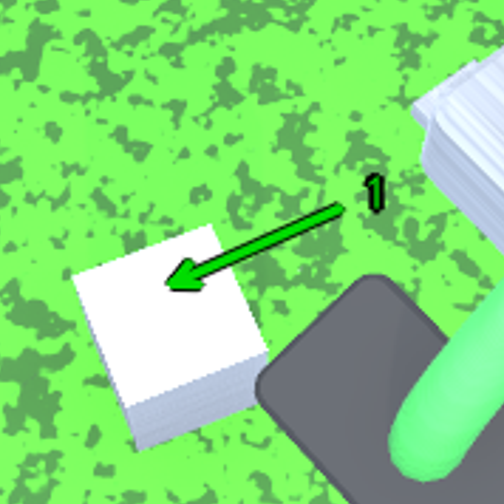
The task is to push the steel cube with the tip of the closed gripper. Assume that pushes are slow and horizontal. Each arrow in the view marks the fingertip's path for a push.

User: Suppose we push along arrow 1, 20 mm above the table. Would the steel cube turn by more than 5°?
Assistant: Yes.
